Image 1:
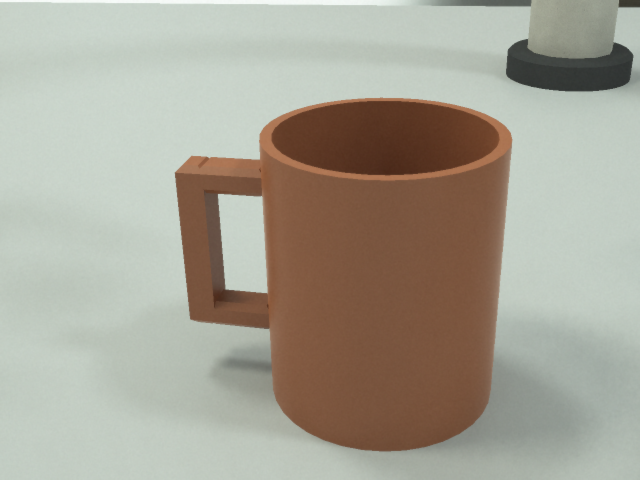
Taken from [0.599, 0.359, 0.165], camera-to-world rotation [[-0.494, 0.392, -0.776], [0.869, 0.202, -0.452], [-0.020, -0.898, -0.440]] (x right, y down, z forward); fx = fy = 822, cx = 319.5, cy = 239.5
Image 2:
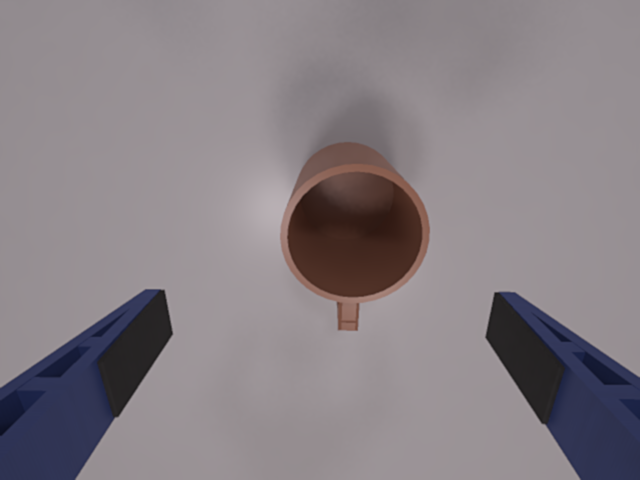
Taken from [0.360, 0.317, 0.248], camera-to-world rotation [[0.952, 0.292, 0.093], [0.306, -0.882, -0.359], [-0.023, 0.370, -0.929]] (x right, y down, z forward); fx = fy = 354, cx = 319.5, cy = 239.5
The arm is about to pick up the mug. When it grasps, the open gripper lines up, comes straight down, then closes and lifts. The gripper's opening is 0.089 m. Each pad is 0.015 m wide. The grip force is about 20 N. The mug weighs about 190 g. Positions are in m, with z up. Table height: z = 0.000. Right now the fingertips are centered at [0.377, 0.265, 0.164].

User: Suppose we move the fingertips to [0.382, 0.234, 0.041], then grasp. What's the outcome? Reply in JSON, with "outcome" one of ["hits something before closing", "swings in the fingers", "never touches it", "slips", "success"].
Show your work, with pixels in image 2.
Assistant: Open fingertips: [250, 244] and [390, 245]
Their height above the table: 0.041 m
Way in: a finger hits the mug at [406, 273].
Answer: {"outcome": "hits something before closing"}

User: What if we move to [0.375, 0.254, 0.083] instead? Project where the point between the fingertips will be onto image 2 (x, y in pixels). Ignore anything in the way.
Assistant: [316, 238]

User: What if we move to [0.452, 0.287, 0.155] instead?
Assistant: [591, 306]

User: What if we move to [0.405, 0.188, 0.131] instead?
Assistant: [334, 426]

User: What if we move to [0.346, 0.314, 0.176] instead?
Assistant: [253, 92]
